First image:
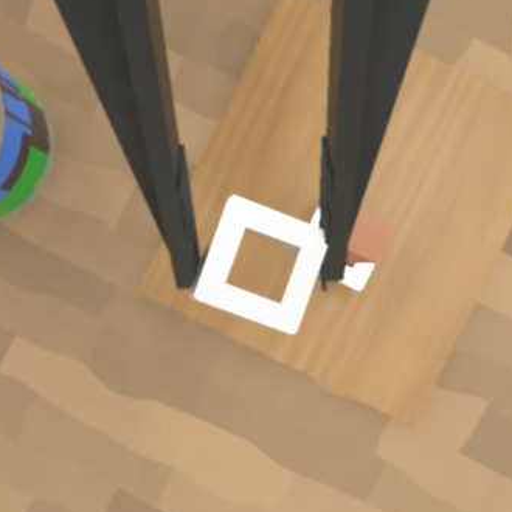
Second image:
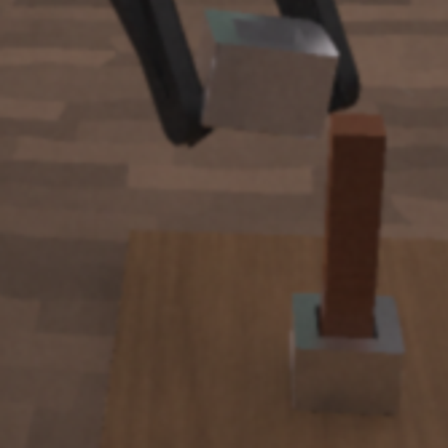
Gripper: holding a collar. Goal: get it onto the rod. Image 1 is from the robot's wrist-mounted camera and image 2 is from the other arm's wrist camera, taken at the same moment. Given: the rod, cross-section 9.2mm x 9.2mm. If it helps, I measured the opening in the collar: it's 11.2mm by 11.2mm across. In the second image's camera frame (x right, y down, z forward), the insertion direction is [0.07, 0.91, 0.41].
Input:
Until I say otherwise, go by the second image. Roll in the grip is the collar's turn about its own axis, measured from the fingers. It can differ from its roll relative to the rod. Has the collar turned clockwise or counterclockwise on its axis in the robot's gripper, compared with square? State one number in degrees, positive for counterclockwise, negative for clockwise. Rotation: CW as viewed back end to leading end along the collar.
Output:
-23

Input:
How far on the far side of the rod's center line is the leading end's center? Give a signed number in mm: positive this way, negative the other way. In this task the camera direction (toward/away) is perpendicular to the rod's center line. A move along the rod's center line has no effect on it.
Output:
-18

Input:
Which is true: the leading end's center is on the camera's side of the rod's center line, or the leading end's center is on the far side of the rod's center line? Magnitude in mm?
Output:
camera's side, 18 mm

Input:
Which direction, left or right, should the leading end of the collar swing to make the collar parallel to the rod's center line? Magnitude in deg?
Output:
right, 8 degrees

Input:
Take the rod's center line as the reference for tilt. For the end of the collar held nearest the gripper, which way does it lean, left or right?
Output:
right

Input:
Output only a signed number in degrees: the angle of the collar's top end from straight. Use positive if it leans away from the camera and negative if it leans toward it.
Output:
6

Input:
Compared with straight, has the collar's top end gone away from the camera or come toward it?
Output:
Away

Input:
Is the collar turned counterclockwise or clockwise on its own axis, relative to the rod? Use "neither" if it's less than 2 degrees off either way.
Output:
counterclockwise

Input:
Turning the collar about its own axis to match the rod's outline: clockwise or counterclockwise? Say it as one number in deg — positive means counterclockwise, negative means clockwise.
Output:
-6
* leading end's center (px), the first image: [250, 266]
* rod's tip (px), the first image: [365, 234]
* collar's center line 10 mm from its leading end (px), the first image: [259, 265]
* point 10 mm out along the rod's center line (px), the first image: [372, 232]
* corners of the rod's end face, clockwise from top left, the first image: [355, 205], [394, 224], [375, 263], [336, 244]
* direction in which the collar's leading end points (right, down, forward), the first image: [-0.13, 0.00, 0.99]
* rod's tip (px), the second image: [357, 124]
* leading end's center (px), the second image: [254, 112]
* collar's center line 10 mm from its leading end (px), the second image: [264, 57]
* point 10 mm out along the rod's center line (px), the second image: [360, 73]
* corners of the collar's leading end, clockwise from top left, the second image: [190, 86], [303, 99], [322, 140], [200, 126]
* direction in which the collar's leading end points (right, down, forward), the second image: [-0.09, 0.93, 0.35]
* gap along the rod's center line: 10 mm
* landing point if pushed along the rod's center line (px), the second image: [252, 163]
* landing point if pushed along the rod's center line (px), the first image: [251, 266]
